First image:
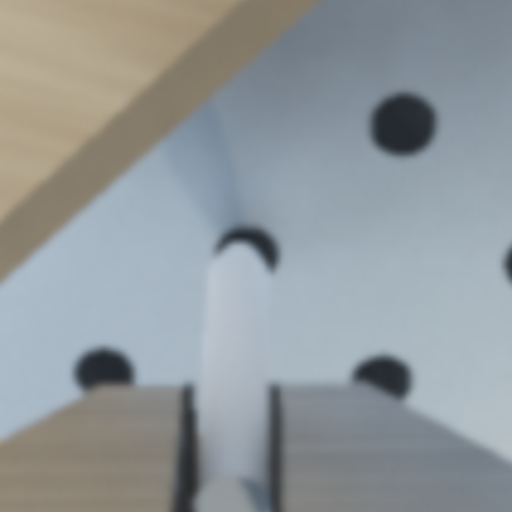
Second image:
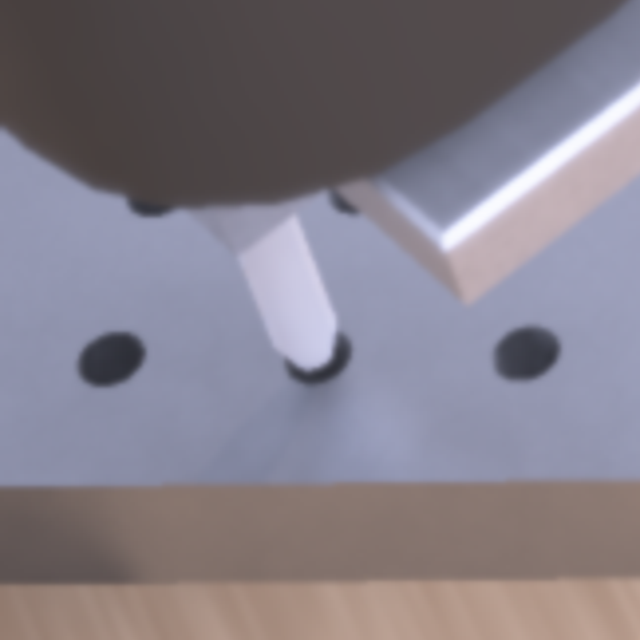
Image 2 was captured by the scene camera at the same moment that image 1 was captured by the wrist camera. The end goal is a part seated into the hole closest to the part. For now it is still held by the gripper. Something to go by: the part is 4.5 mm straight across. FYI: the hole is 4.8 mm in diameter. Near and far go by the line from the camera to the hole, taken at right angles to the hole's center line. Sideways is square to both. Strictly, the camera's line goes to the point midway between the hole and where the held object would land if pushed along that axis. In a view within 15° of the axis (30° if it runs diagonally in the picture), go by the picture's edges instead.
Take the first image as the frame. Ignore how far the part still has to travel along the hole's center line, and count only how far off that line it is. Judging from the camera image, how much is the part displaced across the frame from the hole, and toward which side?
0.6 mm toward the left
